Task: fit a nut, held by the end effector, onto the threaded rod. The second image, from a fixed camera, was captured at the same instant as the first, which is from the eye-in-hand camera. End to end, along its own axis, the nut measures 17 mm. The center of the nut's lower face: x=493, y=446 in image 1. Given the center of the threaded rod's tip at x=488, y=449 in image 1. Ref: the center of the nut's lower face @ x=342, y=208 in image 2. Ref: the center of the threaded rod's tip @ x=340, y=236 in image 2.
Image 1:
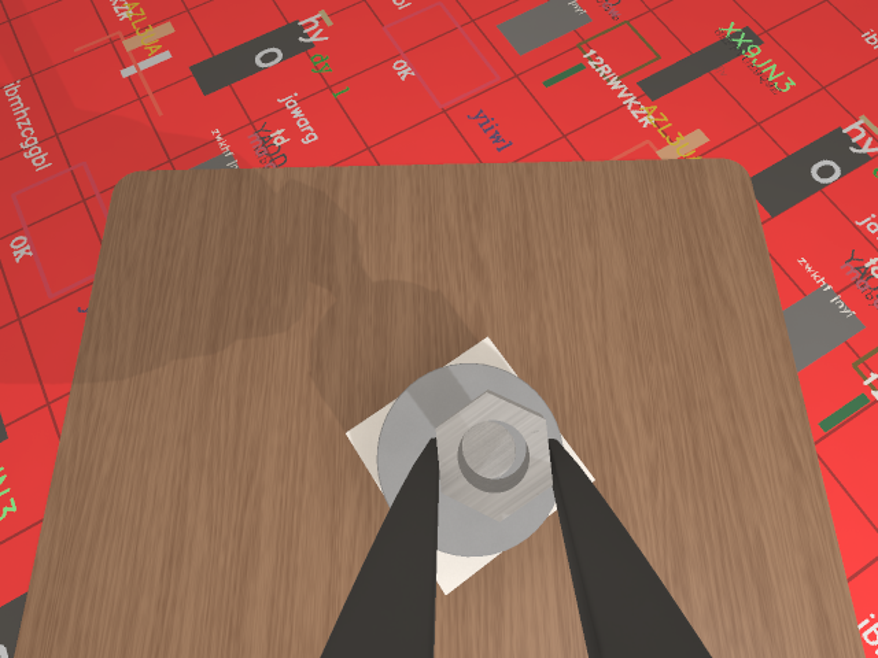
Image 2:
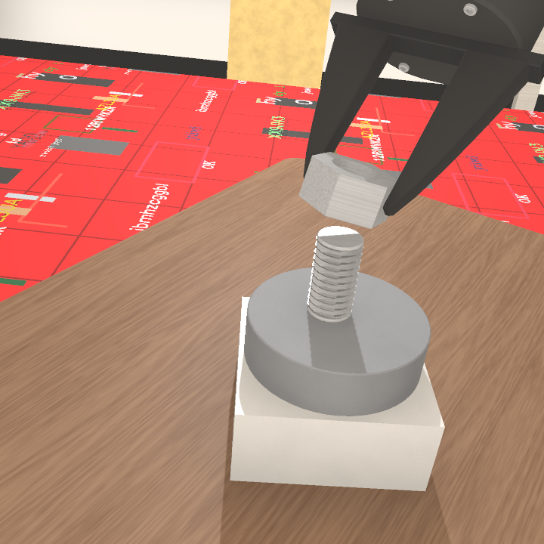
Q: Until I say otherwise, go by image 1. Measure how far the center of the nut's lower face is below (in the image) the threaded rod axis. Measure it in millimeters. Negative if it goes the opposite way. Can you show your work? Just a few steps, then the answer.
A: Leading end at x=493, y=446, threaded rod at x=488, y=449
Gap along the axis ≈ 12.3 mm
Pushed straight on, it lands at x=490, y=448
Its miss has a component of 0.9 px up in the image
Scale that way ≈ 2.95 px/mm
Offset = 0.9 / 2.95 = 0.3 mm
Answer: -0.3
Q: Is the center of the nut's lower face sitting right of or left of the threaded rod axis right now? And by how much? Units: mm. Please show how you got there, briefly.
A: Leading end at x=493, y=446, threaded rod at x=488, y=449
Gap along the axis ≈ 12.3 mm
Pushed straight on, it lands at x=490, y=448
Its miss has a component of 2.5 px right
Scale that way ≈ 2.87 px/mm
Offset = 2.5 / 2.87 = 0.9 mm
Answer: Right, 0.9 mm
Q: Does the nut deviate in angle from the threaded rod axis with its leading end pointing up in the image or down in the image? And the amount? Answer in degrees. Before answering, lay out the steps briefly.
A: Leading end at x=493, y=446
10 mm back along its center line: x=493, y=452
If it were straight, that would be at x=496, y=444
The difference has a component of 7.3 px down in the image
At about 3.39 px/mm, that's 7.3 / 3.39 = 2.2 mm
Its back end leans asin(2.2 / 10) = 13° that way, so its leading end points up in the image
Answer: Up, 13 deg
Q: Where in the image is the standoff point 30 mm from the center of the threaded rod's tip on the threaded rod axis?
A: x=496, y=444
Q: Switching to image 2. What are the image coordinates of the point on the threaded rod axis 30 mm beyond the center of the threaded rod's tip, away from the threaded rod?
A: x=351, y=167
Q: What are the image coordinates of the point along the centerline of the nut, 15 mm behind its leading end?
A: x=355, y=173
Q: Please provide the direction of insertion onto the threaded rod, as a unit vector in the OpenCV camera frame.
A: [-0.09, 0.85, 0.52]
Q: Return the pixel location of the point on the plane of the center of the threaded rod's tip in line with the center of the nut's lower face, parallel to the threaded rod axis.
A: x=338, y=236
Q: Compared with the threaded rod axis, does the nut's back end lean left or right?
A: Right
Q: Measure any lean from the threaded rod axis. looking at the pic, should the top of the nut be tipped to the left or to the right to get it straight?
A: left
